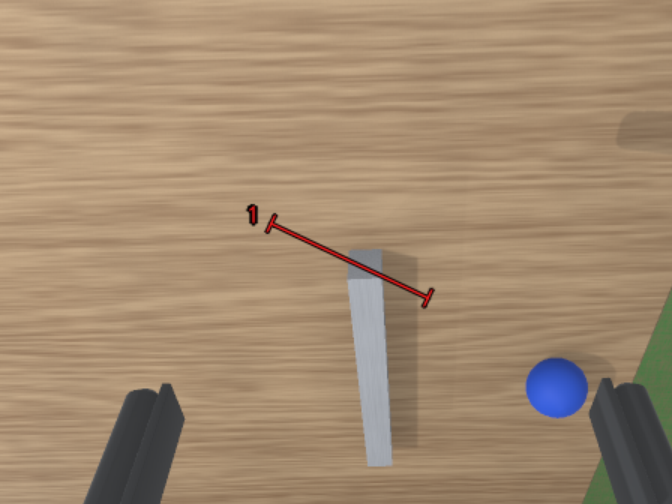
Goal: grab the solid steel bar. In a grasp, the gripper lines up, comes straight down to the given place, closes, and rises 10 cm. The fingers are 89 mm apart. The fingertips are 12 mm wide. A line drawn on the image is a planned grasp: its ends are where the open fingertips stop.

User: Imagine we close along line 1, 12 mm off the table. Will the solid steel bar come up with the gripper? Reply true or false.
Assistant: false
